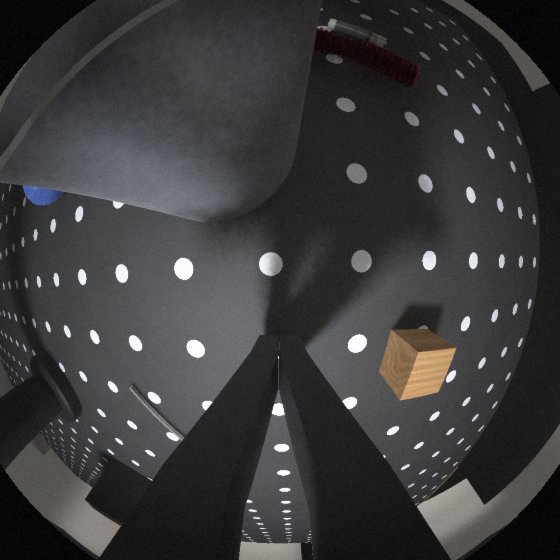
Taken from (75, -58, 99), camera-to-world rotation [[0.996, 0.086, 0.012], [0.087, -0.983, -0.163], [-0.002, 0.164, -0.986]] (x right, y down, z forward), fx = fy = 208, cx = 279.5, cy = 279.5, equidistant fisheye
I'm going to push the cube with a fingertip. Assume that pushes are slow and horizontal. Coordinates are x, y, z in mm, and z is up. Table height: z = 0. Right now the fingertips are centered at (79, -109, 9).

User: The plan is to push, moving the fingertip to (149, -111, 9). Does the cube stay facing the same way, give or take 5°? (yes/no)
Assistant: yes
